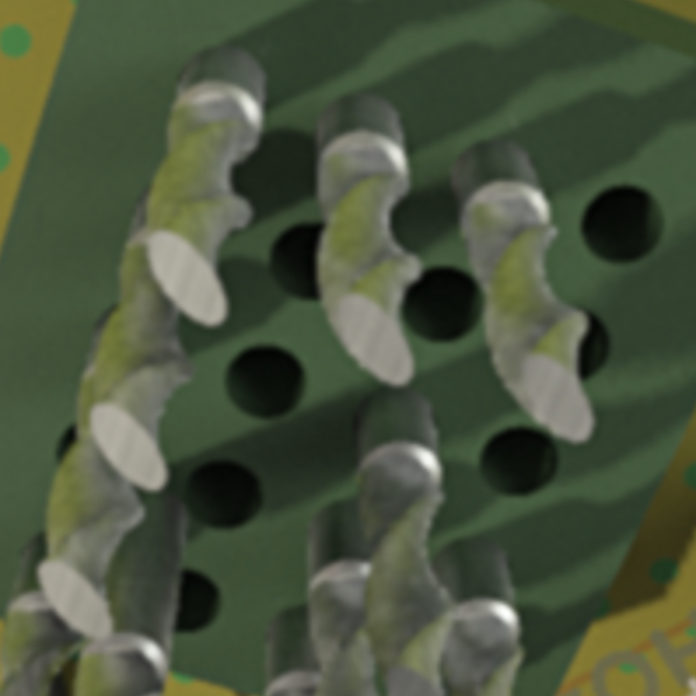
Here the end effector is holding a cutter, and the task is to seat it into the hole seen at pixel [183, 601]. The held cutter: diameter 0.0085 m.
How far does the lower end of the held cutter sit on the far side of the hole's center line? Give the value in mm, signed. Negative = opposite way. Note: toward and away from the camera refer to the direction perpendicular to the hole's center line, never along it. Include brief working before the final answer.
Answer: Leading end at [149, 514], hole at [183, 601]
Gap along the axis ≈ 1.2 mm
Pushed straight in, it lands at [150, 509]
Its miss has a component of 85.5 px nearer to the camera
Scale that way ≈ 7.57 px/mm
Offset = 85.5 / 7.57 = 11.3 mm
So: -11.3
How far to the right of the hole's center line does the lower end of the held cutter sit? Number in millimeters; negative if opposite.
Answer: -5.2
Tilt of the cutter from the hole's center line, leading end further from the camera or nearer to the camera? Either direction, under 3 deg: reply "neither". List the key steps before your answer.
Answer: If it were straight, the cutter would be seen about 30° from end-on
It's seen about 30° from end-on
Its back end leans 30 - 30 = 0°
So: neither
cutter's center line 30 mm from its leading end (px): [123, 665]
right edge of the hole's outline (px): [221, 606]
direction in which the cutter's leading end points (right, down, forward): [0.00, -0.34, 0.94]
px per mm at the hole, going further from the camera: 7.4
